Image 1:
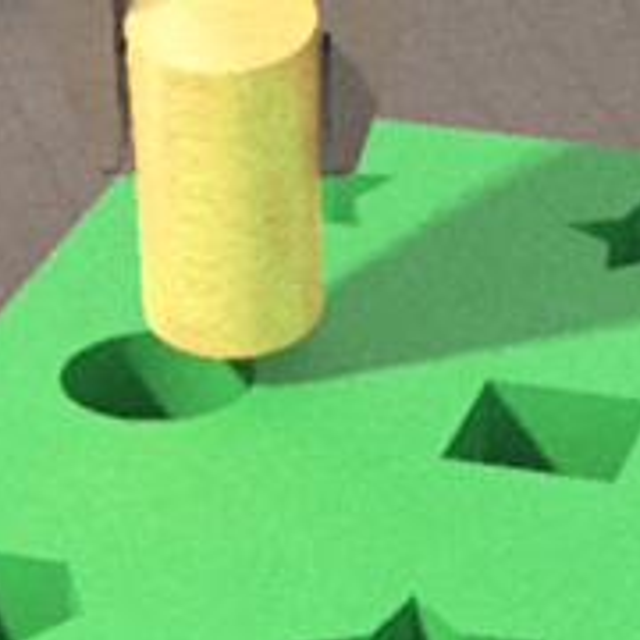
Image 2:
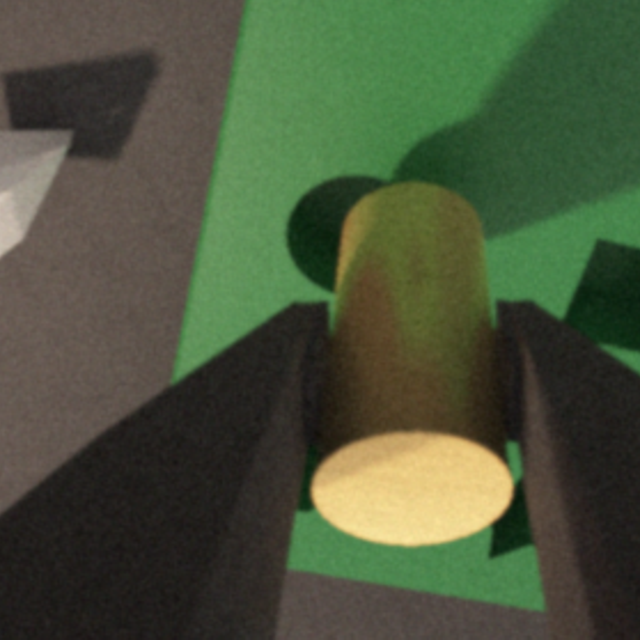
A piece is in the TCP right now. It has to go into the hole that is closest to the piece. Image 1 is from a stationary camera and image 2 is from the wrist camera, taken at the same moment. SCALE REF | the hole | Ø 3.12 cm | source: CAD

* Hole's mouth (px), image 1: x=157, y=375
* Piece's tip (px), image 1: x=233, y=303
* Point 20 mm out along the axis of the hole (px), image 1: x=153, y=259
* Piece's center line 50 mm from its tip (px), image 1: x=221, y=27
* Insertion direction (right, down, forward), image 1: [0.02, 0.82, 0.57]
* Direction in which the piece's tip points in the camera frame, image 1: [0.04, 0.71, 0.71]
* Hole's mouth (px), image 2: x=358, y=238
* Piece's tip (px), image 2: x=413, y=237
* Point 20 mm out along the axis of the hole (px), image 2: x=350, y=297
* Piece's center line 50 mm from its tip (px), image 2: x=412, y=483
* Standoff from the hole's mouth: 9.4 mm
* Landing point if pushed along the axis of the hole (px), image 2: x=413, y=212
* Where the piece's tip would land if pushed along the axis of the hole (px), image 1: x=235, y=356
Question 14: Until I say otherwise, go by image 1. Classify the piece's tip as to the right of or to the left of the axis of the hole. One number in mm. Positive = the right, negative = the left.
12.4
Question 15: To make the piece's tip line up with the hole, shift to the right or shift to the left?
Left
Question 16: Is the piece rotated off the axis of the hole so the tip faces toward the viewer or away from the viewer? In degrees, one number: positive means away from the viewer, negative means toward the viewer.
10
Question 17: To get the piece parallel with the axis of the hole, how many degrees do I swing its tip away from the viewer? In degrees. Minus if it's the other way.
-10
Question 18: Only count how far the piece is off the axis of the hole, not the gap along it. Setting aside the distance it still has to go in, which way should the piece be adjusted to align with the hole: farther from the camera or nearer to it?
Nearer
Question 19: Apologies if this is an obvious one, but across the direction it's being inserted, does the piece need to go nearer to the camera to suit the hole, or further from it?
nearer
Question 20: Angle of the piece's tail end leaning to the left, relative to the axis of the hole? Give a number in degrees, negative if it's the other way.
1
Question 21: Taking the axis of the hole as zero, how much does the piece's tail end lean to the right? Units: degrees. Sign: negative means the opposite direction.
-1
